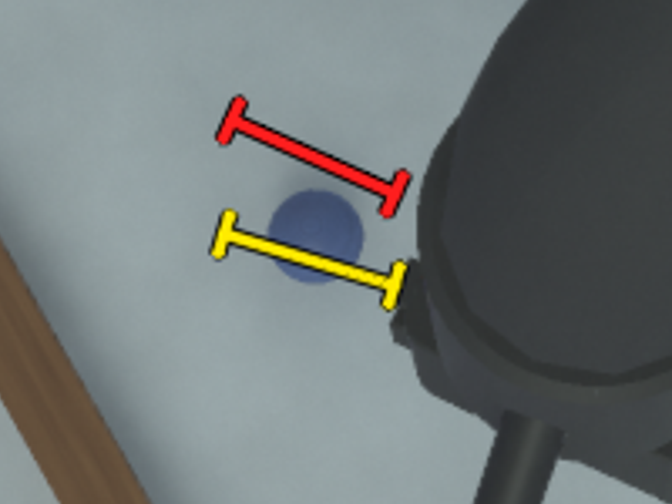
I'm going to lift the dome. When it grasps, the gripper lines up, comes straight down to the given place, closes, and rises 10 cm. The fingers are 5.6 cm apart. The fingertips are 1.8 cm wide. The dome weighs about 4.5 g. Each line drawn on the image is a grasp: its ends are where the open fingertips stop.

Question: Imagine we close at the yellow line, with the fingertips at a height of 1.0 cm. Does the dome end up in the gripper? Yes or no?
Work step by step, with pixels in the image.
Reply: Open fingertips: (224, 234) and (394, 285)
Way in: clear.
The fingers overlap it by 0.5 cm from their tips.
They meet a corner or a slope.
That's too steep for friction to hold.
Answer: No
